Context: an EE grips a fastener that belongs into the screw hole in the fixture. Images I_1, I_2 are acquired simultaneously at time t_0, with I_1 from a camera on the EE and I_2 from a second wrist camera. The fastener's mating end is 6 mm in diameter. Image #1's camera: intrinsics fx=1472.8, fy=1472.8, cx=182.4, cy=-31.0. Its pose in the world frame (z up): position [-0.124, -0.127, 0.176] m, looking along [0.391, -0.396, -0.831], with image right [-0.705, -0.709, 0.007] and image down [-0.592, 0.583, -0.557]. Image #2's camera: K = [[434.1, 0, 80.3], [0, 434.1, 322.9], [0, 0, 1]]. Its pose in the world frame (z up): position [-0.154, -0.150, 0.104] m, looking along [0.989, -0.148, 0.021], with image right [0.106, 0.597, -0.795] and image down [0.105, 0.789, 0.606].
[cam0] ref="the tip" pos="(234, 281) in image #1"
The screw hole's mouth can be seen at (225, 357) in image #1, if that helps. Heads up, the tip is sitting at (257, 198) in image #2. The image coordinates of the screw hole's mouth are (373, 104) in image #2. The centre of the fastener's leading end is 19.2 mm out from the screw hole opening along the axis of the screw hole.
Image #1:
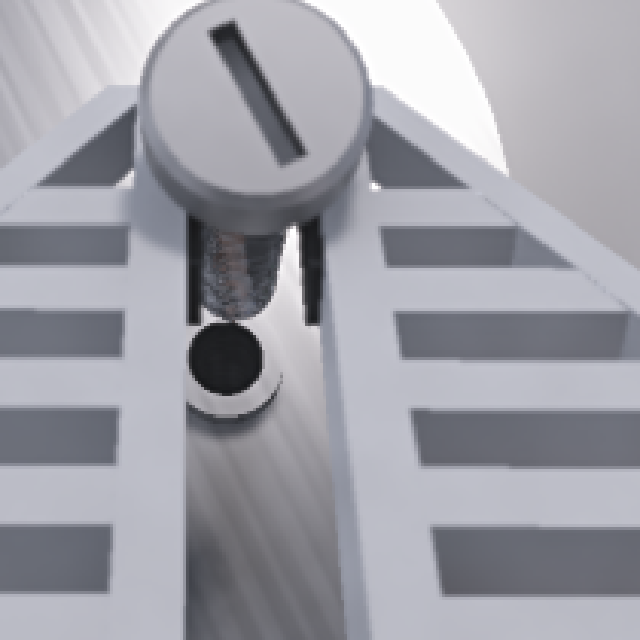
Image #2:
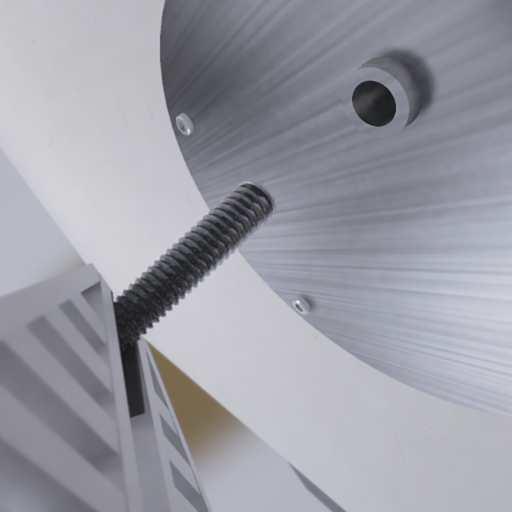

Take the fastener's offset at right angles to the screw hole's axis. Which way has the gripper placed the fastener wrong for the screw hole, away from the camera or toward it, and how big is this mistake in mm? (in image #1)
Toward the camera, 1.1 mm.
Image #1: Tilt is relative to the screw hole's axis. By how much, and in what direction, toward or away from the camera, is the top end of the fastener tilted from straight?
8° toward the camera
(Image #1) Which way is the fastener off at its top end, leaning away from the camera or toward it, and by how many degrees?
Toward the camera, 8°
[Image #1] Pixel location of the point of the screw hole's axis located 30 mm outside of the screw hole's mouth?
(240, 201)
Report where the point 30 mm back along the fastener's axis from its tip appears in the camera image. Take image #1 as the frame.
(251, 138)
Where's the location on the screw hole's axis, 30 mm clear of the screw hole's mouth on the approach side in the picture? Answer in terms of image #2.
(184, 248)
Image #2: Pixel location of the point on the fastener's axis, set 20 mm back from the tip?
(143, 304)
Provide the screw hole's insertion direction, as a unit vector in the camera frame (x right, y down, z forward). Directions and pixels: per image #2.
[0.80, -0.61, -0.02]
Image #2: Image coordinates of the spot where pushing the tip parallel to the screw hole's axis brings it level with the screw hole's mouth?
(380, 104)
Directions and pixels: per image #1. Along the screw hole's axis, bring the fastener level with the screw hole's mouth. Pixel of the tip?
(226, 370)
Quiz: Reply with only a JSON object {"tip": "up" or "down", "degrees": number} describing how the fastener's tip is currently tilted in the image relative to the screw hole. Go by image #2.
{"tip": "up", "degrees": 5}
